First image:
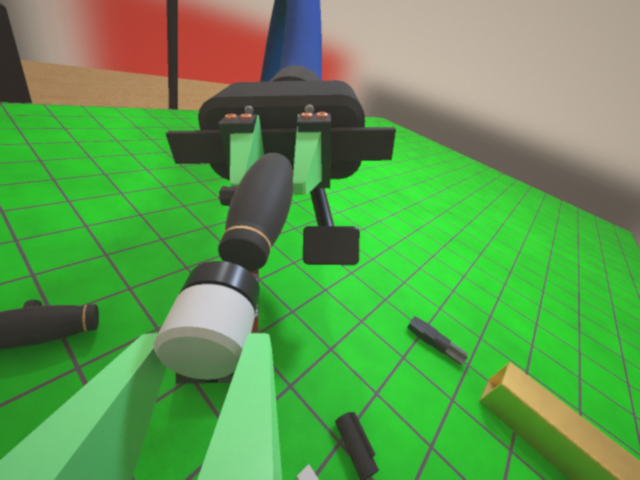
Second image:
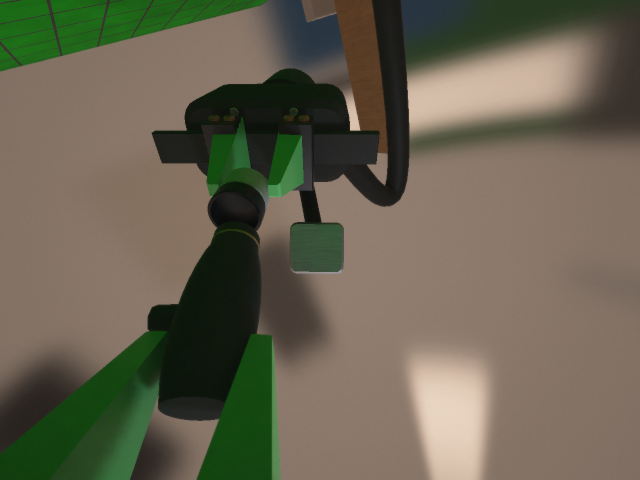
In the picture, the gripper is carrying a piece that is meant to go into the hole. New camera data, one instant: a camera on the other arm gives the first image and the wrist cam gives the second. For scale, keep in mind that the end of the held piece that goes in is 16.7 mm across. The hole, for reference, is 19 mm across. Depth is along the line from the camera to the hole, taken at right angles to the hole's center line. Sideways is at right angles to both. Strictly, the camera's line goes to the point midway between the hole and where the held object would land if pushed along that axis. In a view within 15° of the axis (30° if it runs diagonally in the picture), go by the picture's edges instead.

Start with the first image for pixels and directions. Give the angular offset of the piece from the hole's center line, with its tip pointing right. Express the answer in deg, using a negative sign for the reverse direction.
-1

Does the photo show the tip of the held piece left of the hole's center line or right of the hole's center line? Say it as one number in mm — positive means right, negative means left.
+2.0

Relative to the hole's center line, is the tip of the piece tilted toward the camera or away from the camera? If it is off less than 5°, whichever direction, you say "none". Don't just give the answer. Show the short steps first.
Tip at (242, 256)
50 mm back along its center line: (272, 176)
If it were straight, that would be at (265, 187)
The difference has a component of 13.1 px toward the camera
At about 1.93 px/mm, that's 13.1 / 1.93 = 6.8 mm
Its rear end leans asin(6.8 / 50) = 8° that way, so its tip points away from the camera
So: away

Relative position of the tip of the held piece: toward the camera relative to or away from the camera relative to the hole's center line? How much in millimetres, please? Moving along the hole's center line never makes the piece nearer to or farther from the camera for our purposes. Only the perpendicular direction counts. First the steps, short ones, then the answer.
The first image: tip at (242, 256), hole at (224, 286)
The second image: tip at (237, 237), hole at (234, 215)
Let g be the gap along the axis, d the offset away from the first image's camera, and s the offset to the right in the first image
s ≈ 2.0 mm
In the first image it looks 11.0 mm out along the axis: 0.75 g - 0.66 d + 0.01 s = 11.0
In the second image it looks 4.6 mm across the axis (right is positive): -0.83 d + 0.56 s = 4.6
Solving: g = 11.0 mm, d = -4.2 mm
So: 4.2 mm toward

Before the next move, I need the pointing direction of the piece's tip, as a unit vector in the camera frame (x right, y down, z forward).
[-0.08, 0.69, -0.72]

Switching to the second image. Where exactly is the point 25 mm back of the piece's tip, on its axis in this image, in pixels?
(224, 292)

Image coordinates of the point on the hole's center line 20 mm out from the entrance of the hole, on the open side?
(219, 246)

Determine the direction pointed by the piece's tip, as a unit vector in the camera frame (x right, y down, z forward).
[-0.05, -0.68, 0.73]

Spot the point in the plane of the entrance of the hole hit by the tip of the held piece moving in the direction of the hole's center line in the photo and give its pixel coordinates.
(244, 221)

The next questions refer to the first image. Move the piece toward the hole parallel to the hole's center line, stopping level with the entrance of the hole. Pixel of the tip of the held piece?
(234, 279)
